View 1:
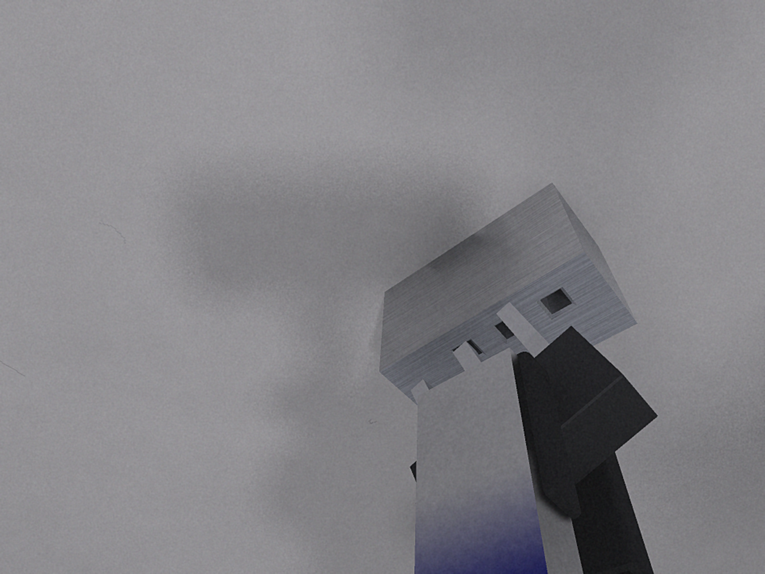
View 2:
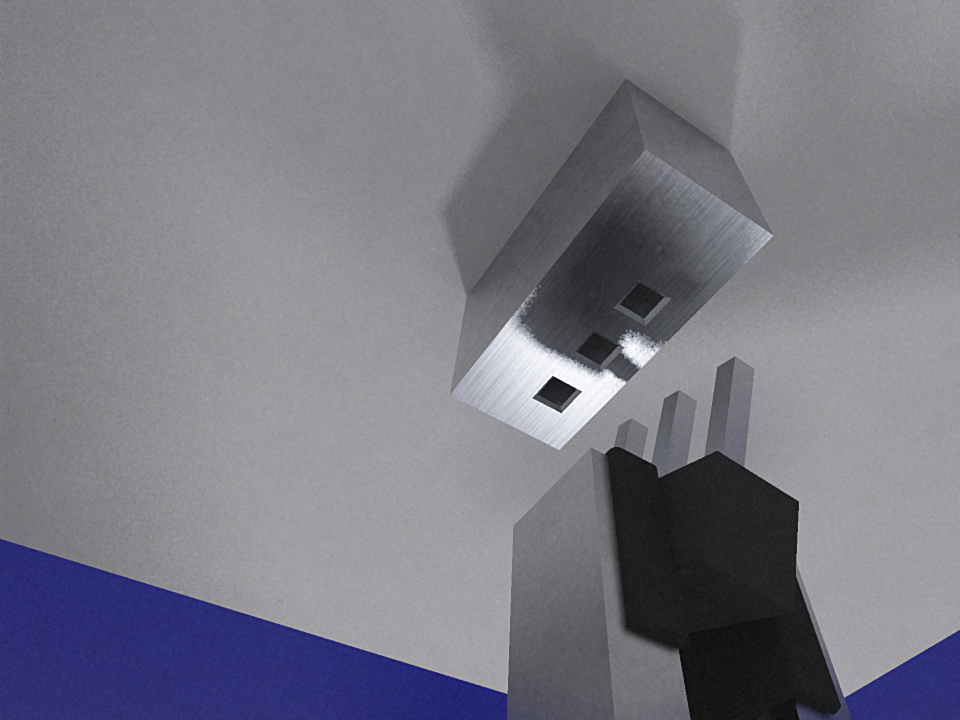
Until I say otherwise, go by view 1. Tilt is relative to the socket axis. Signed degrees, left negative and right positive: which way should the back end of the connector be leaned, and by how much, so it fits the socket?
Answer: -19°
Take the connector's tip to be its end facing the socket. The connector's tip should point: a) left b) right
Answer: b
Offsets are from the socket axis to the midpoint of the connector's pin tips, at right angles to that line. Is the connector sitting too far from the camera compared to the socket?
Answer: No
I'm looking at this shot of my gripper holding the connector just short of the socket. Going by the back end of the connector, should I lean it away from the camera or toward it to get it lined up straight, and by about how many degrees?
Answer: Away from the camera, 4°
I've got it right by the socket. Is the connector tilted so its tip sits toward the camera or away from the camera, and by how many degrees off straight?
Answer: Tip away from the camera, 4°
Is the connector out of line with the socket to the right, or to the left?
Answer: left
